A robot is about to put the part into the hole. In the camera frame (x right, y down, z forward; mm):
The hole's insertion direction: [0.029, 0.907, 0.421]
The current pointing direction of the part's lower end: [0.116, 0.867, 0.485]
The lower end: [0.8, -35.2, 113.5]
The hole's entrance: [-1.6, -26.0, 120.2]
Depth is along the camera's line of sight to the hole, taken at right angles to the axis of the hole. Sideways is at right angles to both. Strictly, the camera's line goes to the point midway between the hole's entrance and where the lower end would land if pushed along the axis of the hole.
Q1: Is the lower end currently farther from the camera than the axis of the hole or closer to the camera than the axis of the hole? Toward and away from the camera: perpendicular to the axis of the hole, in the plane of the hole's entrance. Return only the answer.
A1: closer
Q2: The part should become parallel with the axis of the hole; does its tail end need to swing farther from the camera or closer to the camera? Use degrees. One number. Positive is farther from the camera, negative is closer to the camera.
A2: +4
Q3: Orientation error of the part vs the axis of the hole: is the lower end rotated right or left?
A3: right
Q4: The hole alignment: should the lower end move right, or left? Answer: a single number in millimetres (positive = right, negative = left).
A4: -2.7
